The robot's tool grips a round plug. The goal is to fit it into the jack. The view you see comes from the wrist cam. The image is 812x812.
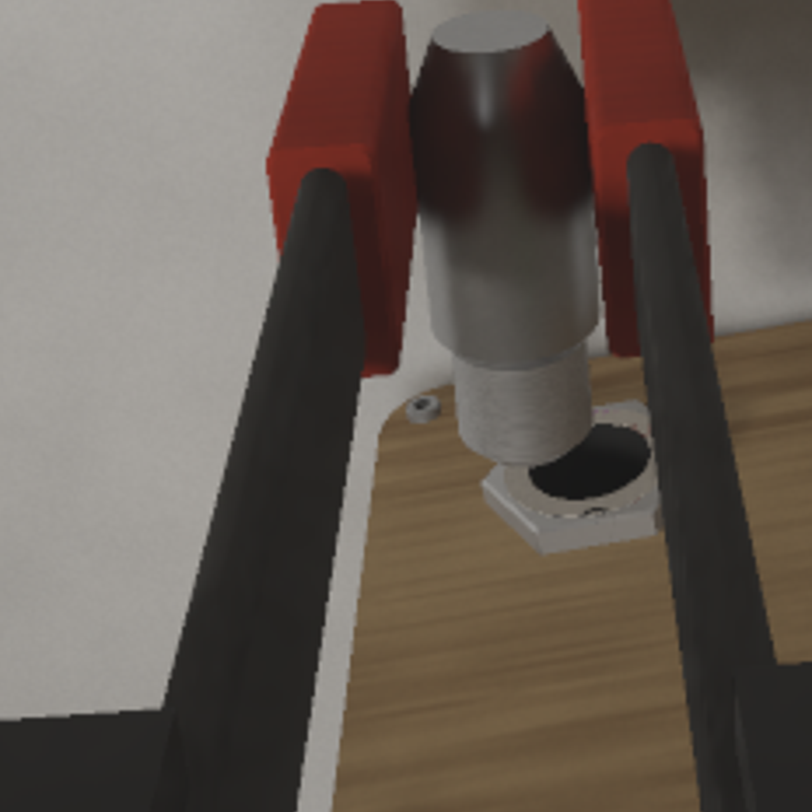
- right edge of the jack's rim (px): (649, 446)
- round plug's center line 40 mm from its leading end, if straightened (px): (443, 75)
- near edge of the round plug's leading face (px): (532, 466)
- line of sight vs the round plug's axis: 56°
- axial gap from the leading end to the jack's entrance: 13.5 mm
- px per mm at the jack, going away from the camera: 5.4
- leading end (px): (527, 439)
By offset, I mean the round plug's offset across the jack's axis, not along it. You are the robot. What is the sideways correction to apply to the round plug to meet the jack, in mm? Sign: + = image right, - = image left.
+5.9 mm
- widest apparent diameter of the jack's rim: 124 px
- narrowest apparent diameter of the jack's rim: 73 px
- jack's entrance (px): (589, 460)
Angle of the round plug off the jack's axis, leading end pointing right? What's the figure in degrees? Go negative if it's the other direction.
-7
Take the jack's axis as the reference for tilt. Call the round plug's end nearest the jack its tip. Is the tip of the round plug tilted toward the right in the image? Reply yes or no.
no
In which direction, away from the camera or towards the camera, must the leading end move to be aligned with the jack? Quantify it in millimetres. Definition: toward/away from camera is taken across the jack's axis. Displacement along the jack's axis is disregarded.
away, 13.7 mm
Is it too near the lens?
Yes
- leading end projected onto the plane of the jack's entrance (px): (552, 550)
